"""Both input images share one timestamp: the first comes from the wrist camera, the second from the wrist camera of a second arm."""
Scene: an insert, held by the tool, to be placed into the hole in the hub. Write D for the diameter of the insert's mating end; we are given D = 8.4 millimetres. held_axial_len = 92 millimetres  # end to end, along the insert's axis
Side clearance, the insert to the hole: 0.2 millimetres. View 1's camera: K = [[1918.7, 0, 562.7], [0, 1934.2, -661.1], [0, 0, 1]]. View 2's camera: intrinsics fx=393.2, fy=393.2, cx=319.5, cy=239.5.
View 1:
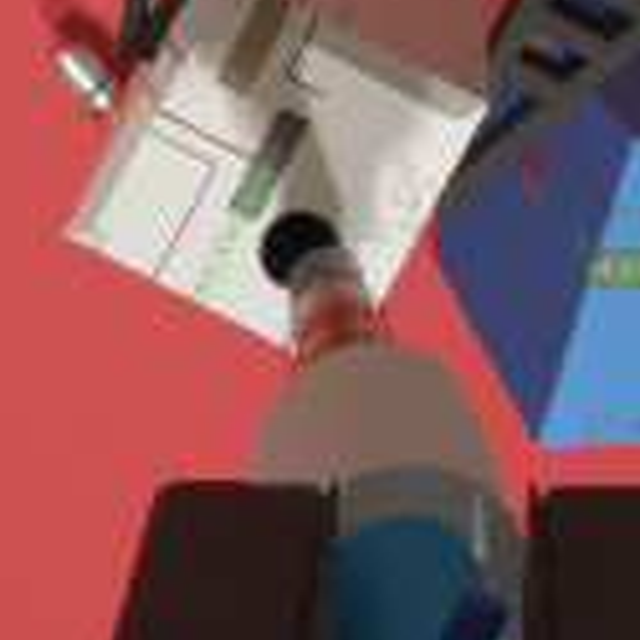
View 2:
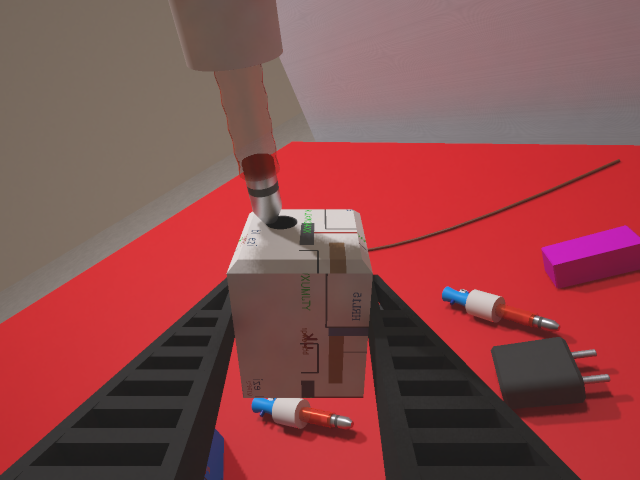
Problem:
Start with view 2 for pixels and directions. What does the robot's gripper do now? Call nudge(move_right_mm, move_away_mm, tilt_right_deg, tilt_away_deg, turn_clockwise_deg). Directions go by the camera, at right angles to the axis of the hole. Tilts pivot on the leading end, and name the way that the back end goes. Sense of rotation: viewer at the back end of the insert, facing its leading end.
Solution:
nudge(3.3, -0.9, 7, 9, 0)
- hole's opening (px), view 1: (298, 251)
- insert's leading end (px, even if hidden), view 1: (323, 271)
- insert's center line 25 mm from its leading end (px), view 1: (345, 371)
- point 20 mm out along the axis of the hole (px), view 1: (280, 350)
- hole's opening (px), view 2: (281, 222)
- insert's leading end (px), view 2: (270, 219)
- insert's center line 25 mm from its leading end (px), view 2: (252, 138)
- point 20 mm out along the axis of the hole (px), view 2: (278, 154)
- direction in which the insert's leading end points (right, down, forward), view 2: [0.09, 0.78, 0.62]
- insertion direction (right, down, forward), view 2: [0.00, 0.88, 0.47]
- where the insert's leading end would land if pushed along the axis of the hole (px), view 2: (270, 221)
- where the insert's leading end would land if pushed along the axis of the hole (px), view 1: (323, 269)
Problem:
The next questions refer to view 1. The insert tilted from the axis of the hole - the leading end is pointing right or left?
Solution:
left
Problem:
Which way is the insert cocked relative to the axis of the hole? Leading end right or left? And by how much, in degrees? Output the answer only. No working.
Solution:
8 degrees left
